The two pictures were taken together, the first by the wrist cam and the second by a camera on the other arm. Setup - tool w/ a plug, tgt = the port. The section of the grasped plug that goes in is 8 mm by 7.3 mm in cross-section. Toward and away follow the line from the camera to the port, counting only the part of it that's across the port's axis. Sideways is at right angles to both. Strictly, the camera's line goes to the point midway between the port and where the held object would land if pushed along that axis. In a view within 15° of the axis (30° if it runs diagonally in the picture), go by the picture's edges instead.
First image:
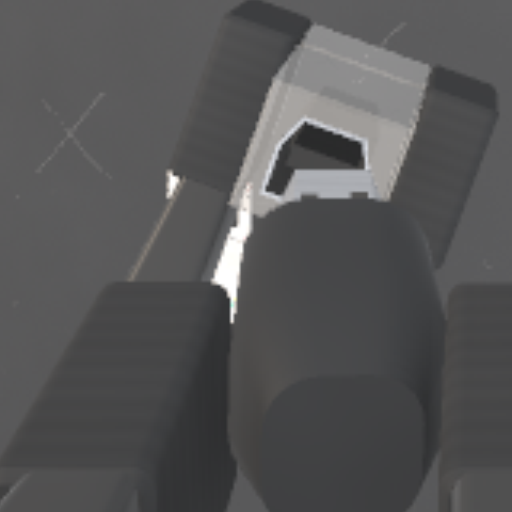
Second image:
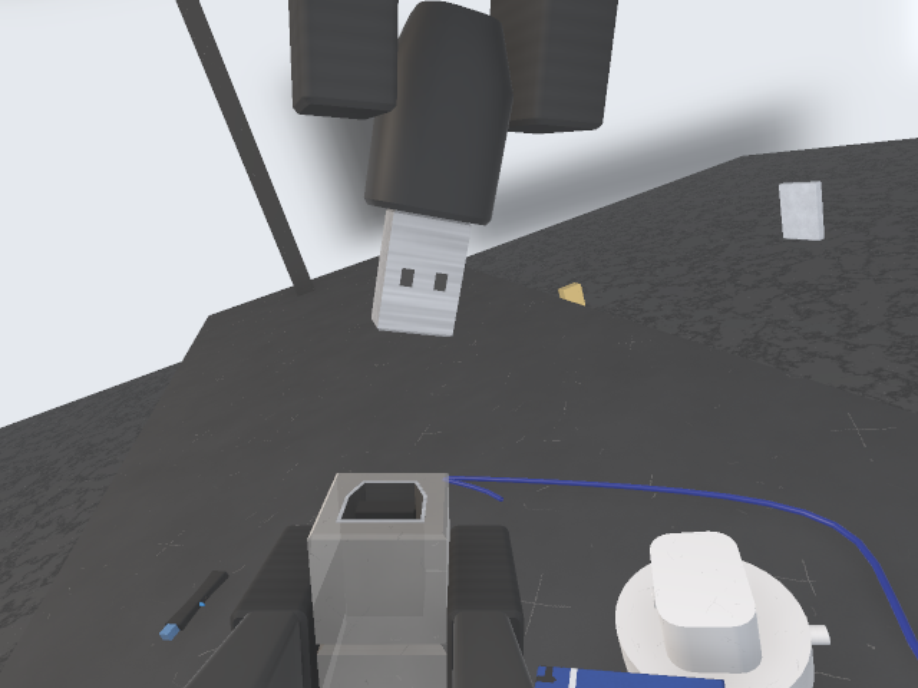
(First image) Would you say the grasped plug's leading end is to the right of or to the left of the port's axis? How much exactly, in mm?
right, 2.3 mm
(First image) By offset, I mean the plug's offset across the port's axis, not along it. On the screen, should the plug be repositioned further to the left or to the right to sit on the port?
It should be repositioned further to the left.
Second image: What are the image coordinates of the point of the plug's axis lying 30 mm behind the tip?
[454, 26]
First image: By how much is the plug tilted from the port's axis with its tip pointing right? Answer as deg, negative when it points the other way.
-10
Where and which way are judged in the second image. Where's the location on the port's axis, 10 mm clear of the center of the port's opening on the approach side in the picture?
[382, 416]
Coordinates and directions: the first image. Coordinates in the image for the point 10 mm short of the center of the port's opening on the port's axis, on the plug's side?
[301, 210]
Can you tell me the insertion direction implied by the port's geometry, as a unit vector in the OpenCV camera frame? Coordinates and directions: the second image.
[0.00, 0.97, 0.26]
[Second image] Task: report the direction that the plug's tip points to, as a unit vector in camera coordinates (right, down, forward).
[-0.17, 0.96, 0.23]
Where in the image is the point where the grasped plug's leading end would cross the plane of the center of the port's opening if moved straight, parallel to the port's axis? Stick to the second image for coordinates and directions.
[412, 480]
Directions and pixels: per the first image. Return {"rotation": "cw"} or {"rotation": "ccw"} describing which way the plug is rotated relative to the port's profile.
{"rotation": "ccw"}
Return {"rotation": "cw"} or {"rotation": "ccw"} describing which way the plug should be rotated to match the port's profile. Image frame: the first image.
{"rotation": "cw"}
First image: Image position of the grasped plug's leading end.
[331, 213]
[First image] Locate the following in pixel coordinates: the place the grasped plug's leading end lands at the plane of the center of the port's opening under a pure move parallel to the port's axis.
[362, 135]
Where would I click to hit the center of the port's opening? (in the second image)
[385, 500]
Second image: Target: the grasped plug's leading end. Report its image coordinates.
[408, 325]
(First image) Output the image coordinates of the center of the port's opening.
[320, 169]
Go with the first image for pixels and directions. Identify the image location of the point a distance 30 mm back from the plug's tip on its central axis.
[342, 450]
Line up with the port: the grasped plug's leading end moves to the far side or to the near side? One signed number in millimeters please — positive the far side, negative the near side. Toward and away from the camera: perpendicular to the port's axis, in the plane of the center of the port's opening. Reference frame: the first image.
+4.6
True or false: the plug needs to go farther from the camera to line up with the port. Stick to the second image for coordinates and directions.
False
